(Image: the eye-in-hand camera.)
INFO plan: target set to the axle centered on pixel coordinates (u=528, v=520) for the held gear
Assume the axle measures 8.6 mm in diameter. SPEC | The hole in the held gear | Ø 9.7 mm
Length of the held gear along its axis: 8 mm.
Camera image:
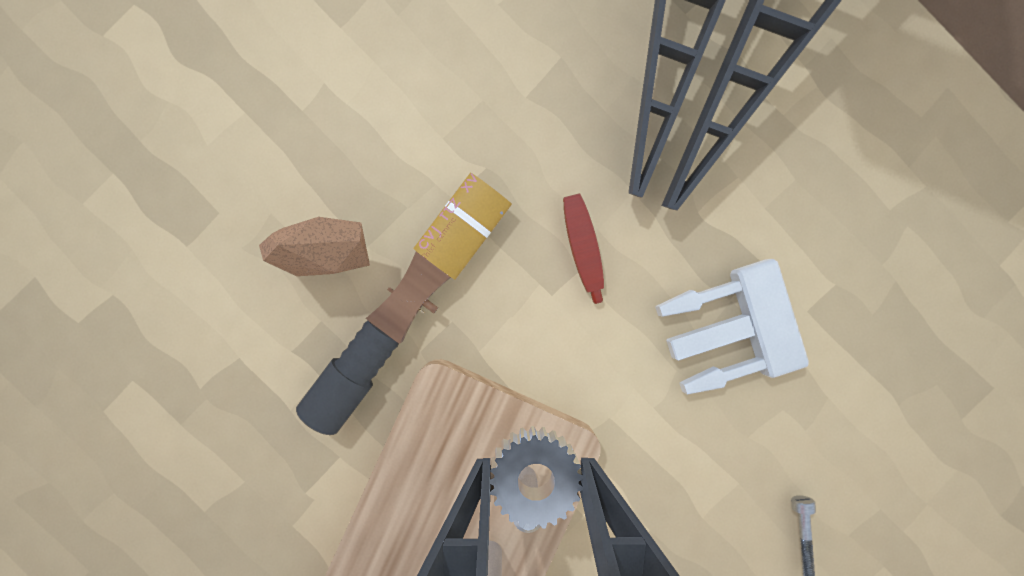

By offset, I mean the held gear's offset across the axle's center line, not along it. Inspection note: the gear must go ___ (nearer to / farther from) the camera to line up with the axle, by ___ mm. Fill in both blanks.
Farther from, 15 mm

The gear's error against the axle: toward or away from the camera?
Toward

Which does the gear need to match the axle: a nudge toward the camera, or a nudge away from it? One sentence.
It needs a nudge away from the camera.

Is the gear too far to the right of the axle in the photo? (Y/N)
Y
